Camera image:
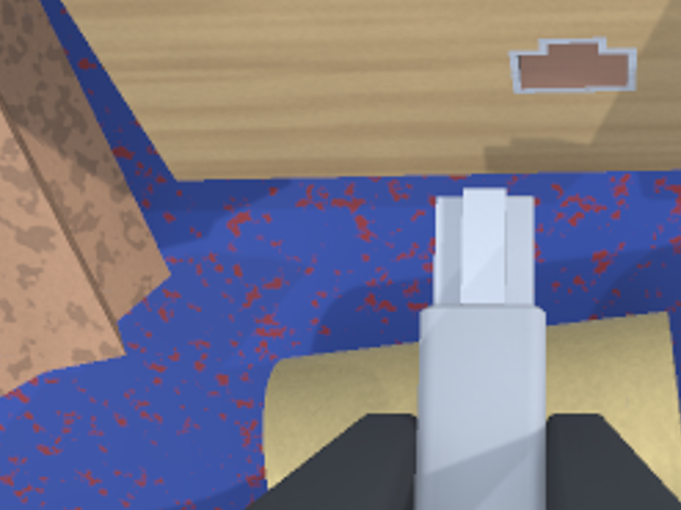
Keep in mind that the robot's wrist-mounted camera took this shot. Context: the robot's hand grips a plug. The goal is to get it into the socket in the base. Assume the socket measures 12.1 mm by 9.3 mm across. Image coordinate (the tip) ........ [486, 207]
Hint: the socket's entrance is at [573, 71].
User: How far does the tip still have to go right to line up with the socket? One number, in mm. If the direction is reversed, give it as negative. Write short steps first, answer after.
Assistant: Tip at [486, 207], socket at [573, 71]
Gap along the axis ≈ 7.9 mm
Pushed straight in, it lands at [487, 149]
Its miss has a component of 86.3 px left
Scale that way ≈ 8.51 px/mm
Offset = 86.3 / 8.51 = 10.1 mm
Answer: 10.1
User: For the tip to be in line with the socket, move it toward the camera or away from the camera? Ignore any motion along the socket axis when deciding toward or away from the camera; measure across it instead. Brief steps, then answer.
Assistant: Tip at [486, 207], socket at [573, 71]
Gap along the axis ≈ 7.9 mm
Pushed straight in, it lands at [487, 149]
Its miss has a component of 78.6 px away from the camera
Scale that way ≈ 4.26 px/mm
Offset = 78.6 / 4.26 = 18.5 mm
Answer: Toward
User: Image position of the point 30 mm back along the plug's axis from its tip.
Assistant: [483, 444]
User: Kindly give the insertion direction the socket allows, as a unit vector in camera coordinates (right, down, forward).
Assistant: [0.00, -0.94, 0.34]
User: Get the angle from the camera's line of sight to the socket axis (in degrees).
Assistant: 59°
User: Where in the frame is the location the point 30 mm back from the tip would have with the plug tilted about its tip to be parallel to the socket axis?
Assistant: [483, 444]
